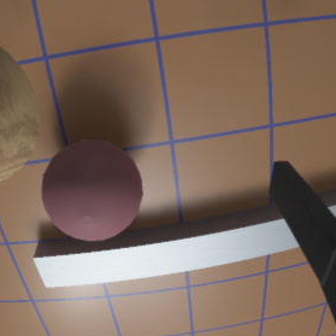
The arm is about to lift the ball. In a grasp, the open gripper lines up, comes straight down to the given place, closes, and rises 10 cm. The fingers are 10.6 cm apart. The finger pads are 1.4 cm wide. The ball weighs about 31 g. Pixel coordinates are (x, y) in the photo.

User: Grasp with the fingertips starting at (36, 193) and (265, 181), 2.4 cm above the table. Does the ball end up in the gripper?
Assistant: Yes
